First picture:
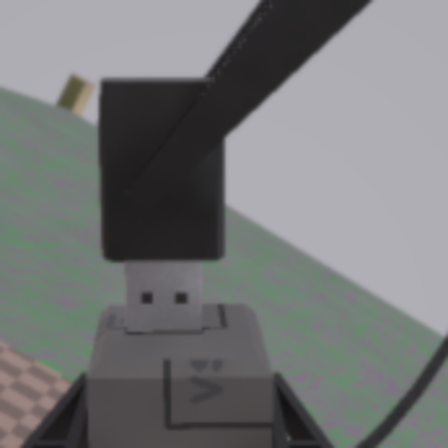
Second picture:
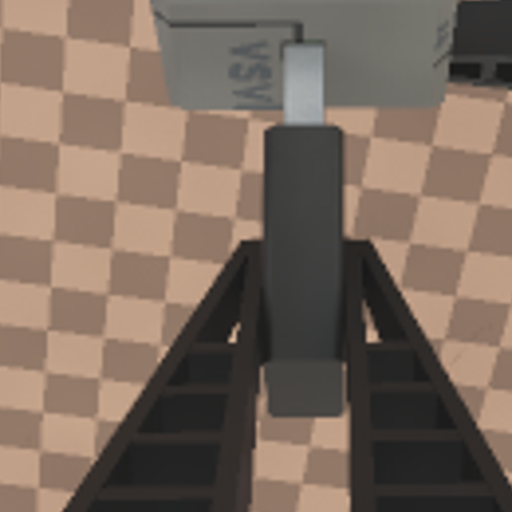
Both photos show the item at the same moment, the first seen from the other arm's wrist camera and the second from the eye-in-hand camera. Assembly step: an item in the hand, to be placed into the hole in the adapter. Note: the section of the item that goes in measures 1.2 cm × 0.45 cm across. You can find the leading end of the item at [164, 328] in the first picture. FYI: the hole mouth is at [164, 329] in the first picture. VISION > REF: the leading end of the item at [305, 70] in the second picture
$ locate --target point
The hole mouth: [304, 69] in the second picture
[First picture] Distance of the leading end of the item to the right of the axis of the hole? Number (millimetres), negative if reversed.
0

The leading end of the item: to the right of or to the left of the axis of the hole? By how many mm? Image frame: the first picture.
0 mm

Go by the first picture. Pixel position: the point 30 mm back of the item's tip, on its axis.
[162, 139]

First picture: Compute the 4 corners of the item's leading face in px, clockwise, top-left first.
[127, 324], [201, 324], [202, 332], [126, 333]

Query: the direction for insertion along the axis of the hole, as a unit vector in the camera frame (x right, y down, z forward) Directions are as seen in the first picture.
[0.00, 0.95, 0.31]

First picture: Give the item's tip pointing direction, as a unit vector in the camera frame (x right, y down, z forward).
[0.00, 0.95, 0.31]

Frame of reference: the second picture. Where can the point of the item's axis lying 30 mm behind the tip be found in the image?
[305, 311]

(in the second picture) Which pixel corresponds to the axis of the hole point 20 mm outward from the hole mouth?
[304, 226]

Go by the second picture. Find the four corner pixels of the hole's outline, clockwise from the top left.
[281, 41], [324, 40], [325, 96], [284, 96]

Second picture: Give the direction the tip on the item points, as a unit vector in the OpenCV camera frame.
[-0.01, -0.90, 0.43]

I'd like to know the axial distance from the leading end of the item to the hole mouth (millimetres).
0 mm

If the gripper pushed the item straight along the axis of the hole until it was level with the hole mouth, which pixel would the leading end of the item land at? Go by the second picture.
[305, 69]

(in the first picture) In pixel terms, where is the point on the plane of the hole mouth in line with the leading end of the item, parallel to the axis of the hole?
[164, 329]
